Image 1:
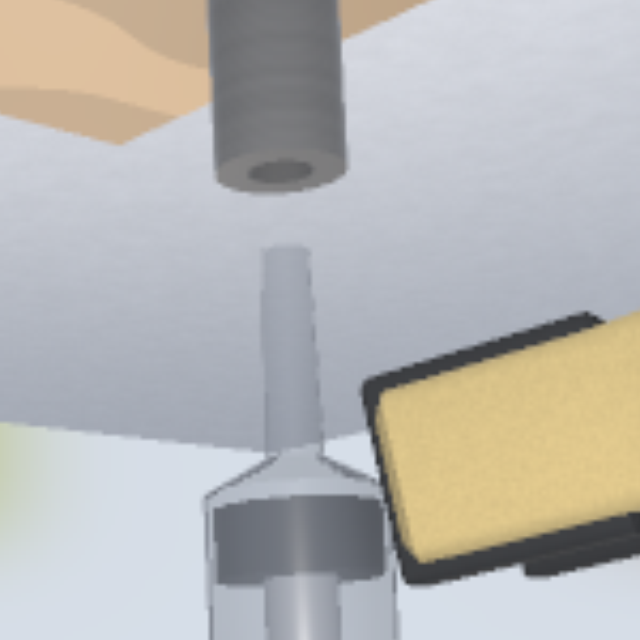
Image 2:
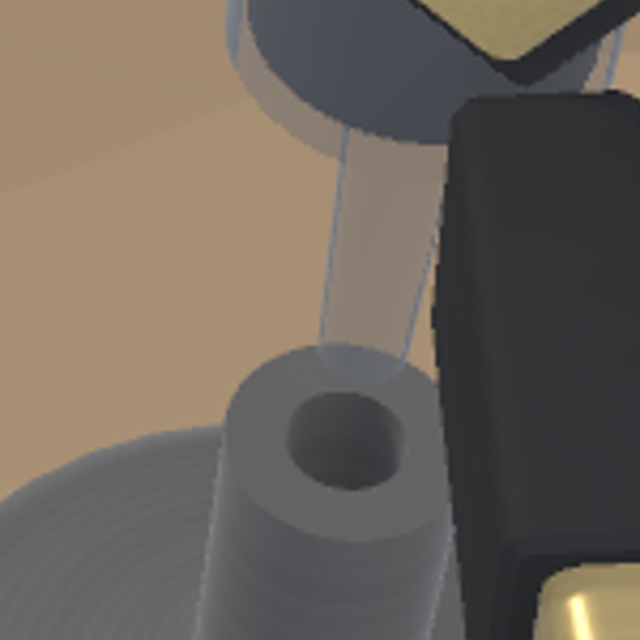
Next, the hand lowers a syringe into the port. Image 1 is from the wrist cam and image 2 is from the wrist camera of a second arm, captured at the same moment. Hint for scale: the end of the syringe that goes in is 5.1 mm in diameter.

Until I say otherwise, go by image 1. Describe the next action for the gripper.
It's lined up and straight, so guide it straight in.
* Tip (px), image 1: (285, 251)
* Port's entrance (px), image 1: (281, 172)
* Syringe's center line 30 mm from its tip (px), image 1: (302, 599)
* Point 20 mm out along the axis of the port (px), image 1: (292, 401)
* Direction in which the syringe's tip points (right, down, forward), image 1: [-0.04, -1.00, 0.06]
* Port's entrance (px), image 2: (346, 440)
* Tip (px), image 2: (362, 348)
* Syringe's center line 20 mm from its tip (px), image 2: (416, 49)
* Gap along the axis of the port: 7.0 mm
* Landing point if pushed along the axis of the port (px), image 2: (346, 440)
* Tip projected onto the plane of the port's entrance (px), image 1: (281, 172)
